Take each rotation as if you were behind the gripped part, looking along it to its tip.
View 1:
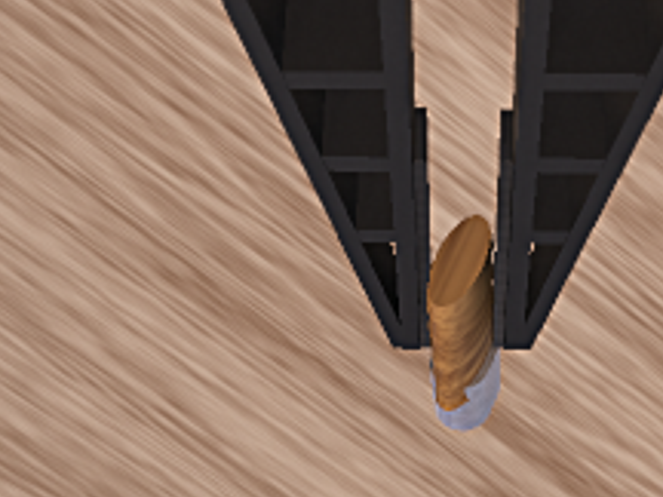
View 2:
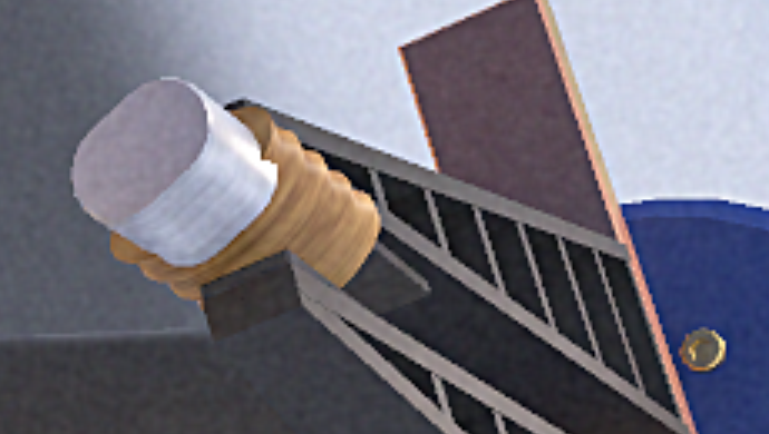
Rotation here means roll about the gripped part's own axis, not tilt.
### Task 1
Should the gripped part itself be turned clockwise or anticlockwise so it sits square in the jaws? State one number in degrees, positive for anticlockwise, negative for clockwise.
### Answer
21
